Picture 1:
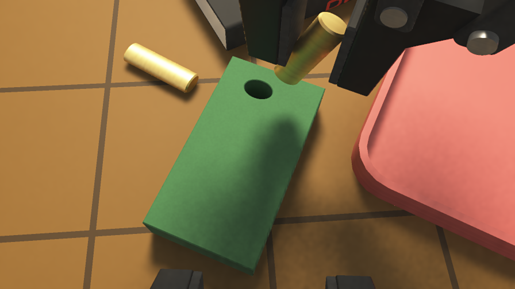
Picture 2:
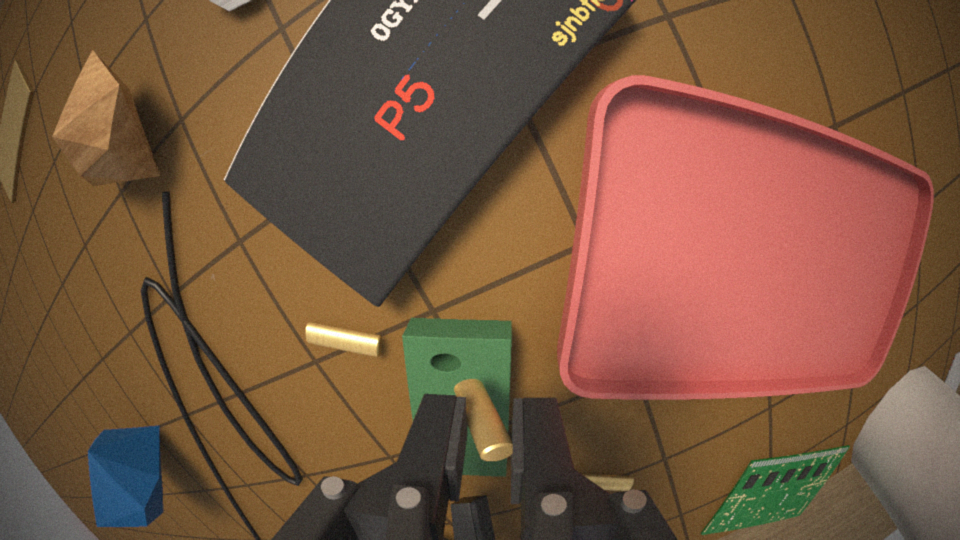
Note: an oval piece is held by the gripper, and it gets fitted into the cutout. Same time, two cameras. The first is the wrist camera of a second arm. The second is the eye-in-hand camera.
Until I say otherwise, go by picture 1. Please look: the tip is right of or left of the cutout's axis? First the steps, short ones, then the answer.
Tip at x=285, y=75, cutout at x=258, y=89
Gap along the axis ≈ 11.9 mm
Pushed straight in, it lands at x=282, y=96
Its miss has a component of 24.6 px right
Scale that way ≈ 3.1 px/mm
Offset = 24.6 / 3.1 = 7.9 mm
=> Right

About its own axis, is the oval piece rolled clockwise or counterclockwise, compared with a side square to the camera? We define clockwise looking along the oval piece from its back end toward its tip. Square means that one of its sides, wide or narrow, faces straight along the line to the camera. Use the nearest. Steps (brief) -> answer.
Across its tip, its midline runs from x=275, y=69 to x=296, y=81
Square to the camera, that would run from x=276, y=67 to x=294, y=84
So it's rolled about 16° counterclockwise
=> Counterclockwise

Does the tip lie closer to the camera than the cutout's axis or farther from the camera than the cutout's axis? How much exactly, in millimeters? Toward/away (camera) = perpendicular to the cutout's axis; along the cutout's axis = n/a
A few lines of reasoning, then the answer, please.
Picture 1: tip at x=285, y=75, cutout at x=258, y=89
Picture 2: tip at x=468, y=386, cutout at x=445, y=363
Let g be the gap along the axis, d the offset away from picture 1's camera, and s the offset to the right in picture 1
s ≈ 8.0 mm
In picture 1 it looks 4.5 mm out along the axis: 0.54 g + 0.84 d - 0.05 s = 4.5
In picture 2 it looks 4.7 mm out along the axis: 0.57 g - 0.7 d - 0.43 s = 4.7
Solving: g = 12.0 mm, d = -1.9 mm
=> Closer, 1.9 mm

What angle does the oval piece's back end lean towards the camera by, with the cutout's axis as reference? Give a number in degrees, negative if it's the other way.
+6

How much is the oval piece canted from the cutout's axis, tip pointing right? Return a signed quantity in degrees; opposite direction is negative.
-19

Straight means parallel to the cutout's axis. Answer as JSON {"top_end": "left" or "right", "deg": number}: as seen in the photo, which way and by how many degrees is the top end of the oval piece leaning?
{"top_end": "right", "deg": 19}

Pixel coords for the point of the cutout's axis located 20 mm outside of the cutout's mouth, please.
x=260, y=50

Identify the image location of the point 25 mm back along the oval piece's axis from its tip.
x=328, y=29

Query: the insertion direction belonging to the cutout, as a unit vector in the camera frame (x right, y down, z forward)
[-0.03, 0.43, 0.90]

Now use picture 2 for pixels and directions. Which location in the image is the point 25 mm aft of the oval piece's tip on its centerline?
x=495, y=445

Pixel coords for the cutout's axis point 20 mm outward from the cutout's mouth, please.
x=434, y=403

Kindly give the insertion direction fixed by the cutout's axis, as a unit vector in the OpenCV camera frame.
[0.07, -0.33, 0.94]

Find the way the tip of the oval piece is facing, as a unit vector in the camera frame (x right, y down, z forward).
[-0.28, -0.32, 0.91]

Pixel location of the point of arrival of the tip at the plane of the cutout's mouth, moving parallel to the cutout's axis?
x=471, y=363
